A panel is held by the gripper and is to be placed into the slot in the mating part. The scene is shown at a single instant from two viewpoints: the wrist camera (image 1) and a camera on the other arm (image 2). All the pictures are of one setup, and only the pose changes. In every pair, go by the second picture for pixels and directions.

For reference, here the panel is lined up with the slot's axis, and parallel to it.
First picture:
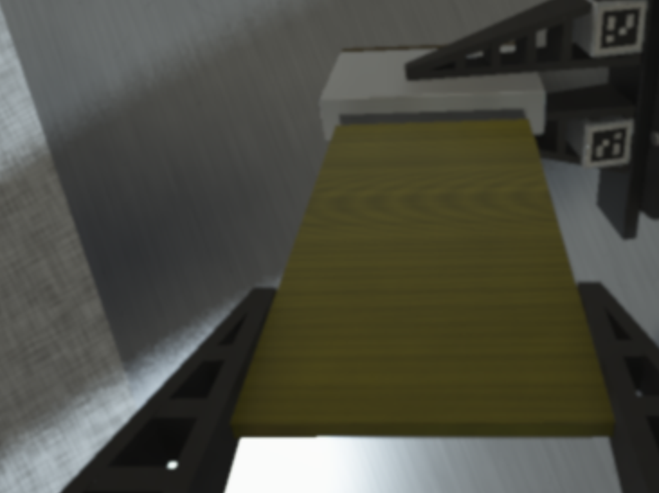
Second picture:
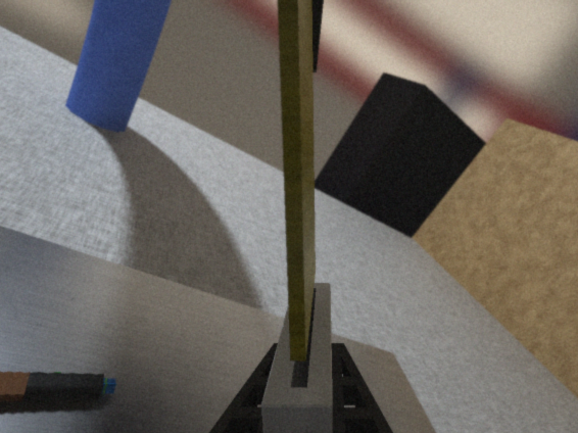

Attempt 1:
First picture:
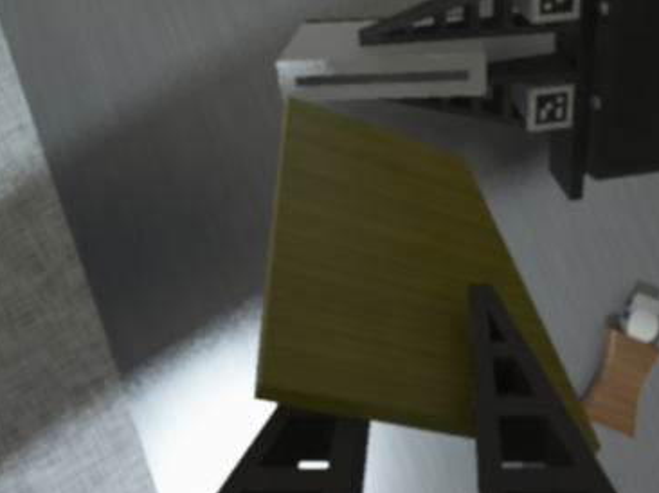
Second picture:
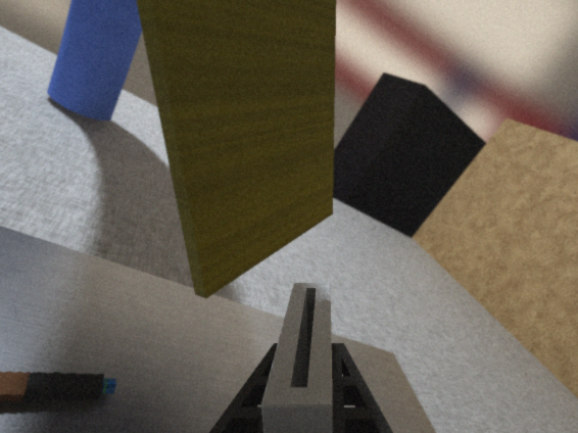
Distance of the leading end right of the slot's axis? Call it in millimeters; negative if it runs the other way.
-7.1

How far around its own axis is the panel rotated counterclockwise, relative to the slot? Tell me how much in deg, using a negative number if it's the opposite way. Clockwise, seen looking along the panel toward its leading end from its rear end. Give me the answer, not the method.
-29

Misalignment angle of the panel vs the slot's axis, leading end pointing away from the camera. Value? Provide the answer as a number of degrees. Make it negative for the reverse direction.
11

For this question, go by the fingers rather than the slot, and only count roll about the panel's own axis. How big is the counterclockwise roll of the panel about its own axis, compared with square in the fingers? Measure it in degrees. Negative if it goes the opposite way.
-29

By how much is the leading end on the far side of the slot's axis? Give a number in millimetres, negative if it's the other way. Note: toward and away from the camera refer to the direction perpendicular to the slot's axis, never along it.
-0.2

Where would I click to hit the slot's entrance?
(306, 324)

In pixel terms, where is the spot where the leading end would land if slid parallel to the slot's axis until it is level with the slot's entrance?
(282, 325)
